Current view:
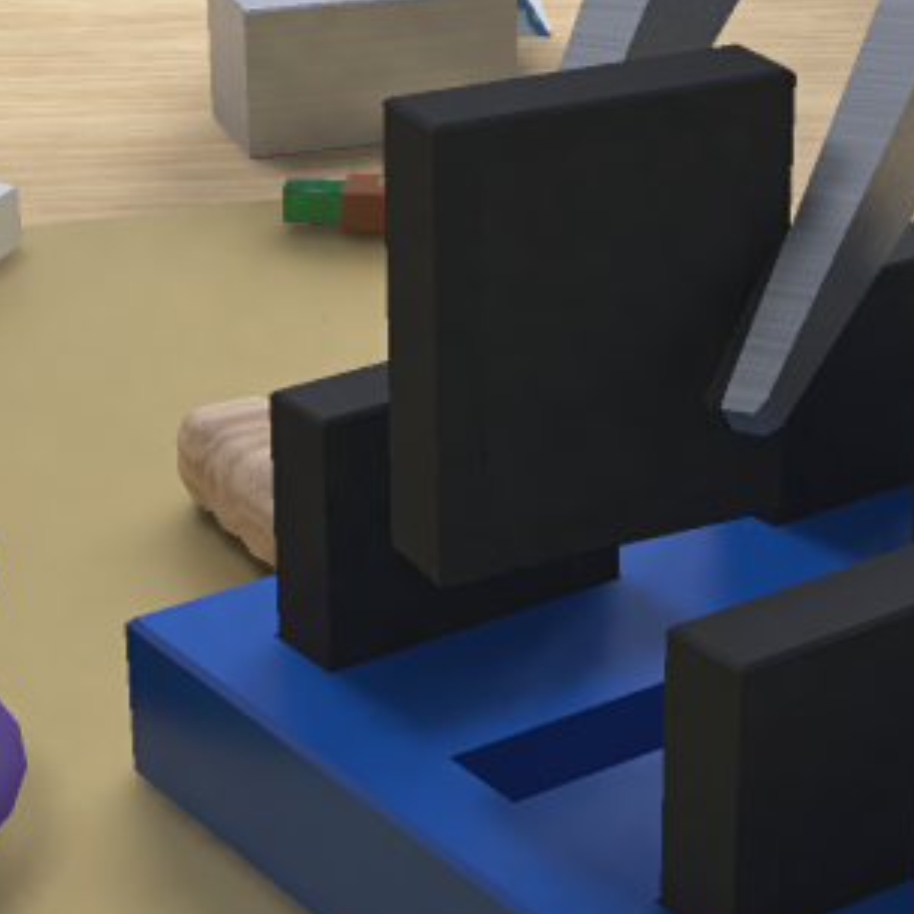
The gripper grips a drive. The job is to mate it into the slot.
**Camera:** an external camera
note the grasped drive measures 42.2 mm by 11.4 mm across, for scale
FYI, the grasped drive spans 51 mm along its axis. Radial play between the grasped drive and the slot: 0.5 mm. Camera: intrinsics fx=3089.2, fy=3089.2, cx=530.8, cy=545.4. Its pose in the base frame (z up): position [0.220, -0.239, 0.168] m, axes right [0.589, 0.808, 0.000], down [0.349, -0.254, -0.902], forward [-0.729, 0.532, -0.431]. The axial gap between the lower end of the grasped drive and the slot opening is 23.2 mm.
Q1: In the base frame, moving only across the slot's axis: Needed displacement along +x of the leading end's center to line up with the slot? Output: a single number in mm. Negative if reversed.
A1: 4.8

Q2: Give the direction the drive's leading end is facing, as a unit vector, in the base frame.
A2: [0.00, 0.00, -1.00]

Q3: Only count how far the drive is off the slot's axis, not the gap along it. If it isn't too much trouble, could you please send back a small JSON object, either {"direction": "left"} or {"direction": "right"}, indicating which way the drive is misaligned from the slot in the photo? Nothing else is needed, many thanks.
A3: {"direction": "left"}

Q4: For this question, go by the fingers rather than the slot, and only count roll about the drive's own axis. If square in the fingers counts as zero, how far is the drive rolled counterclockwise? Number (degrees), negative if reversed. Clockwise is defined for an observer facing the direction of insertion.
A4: -31

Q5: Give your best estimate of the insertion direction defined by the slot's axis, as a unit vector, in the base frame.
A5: [0.00, 0.00, -1.00]

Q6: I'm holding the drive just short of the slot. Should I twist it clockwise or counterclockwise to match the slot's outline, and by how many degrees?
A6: Counterclockwise, 8 degrees.

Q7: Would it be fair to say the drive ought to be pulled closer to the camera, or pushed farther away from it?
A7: pulled

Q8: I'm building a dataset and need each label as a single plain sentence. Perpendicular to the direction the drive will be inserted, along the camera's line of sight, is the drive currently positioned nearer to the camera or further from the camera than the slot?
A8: It is positioned further from the camera.

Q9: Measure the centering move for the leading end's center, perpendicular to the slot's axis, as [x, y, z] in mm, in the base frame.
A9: [4.8, 3.6, 0.0]

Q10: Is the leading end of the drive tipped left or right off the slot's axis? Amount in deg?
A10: 0 degrees

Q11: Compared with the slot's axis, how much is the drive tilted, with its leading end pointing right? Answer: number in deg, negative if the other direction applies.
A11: 0

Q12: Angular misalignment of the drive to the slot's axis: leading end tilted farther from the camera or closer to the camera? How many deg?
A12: 0 degrees

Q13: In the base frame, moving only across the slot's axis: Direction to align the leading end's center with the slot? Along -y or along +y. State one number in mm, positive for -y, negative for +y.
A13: -3.6
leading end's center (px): x=588, y=530
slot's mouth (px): x=637, y=723
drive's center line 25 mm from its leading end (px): x=590, y=317
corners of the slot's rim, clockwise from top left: x=448, y=757, x=749, y=651, x=819, y=691, x=513, y=803
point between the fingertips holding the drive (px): x=612, y=399
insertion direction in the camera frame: [0.00, 0.90, 0.43]
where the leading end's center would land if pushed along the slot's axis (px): x=586, y=716
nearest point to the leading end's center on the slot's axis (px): x=640, y=537
